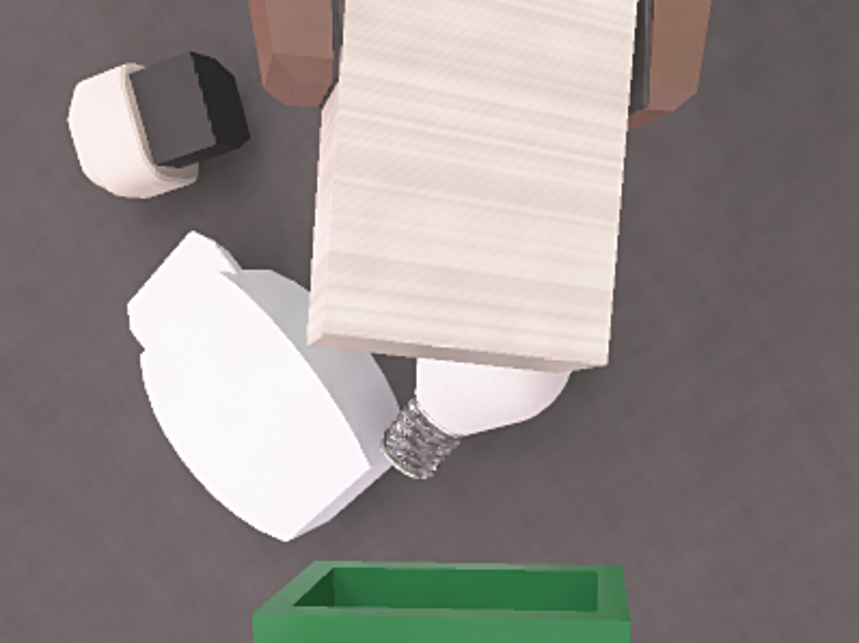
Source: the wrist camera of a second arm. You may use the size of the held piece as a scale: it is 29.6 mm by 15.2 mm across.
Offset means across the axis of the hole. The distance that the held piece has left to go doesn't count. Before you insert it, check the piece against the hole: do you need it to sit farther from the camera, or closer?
Closer

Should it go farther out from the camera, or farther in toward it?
Farther in toward the camera, 5.6 mm.

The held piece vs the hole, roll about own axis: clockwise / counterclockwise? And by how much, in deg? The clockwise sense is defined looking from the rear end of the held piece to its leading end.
counterclockwise, 22°

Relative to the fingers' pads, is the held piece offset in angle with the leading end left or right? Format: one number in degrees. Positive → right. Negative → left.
-7

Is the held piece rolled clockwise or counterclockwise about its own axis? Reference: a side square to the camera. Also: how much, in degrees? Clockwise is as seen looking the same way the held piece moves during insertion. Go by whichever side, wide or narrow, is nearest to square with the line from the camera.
counterclockwise, 14°

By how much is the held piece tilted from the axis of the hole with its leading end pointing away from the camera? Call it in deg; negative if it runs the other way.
-7
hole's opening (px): (454, 587)
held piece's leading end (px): (453, 355)
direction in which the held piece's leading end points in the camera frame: [-0.08, 1.00, 0.06]
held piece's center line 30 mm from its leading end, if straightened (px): (450, 59)
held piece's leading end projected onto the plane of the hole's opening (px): (456, 574)
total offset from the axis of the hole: 5.6 mm
